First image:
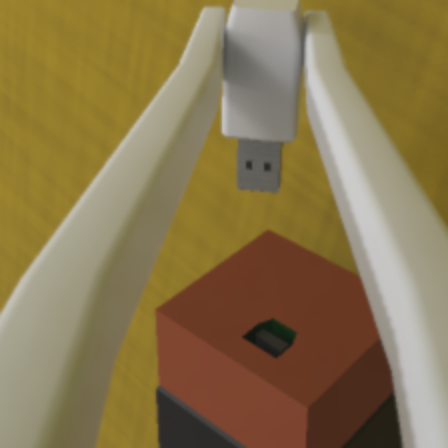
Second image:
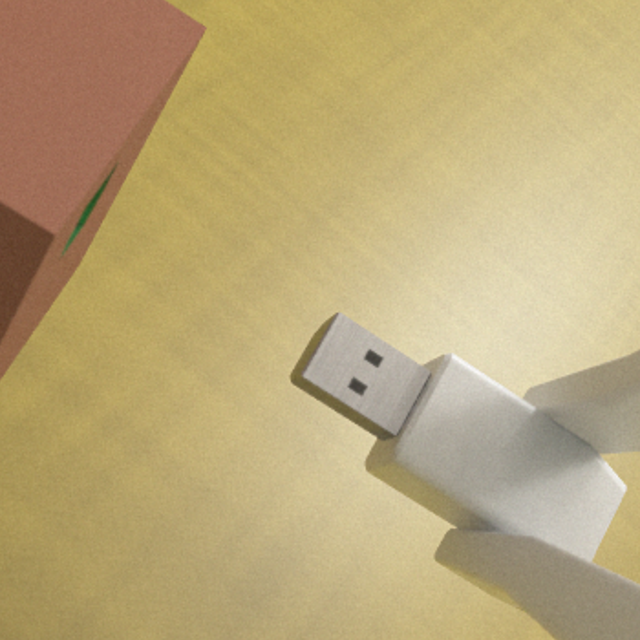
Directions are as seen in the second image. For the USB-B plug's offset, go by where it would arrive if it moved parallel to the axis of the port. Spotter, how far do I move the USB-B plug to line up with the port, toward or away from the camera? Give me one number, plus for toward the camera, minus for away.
+15.0 mm
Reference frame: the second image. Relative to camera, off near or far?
Far
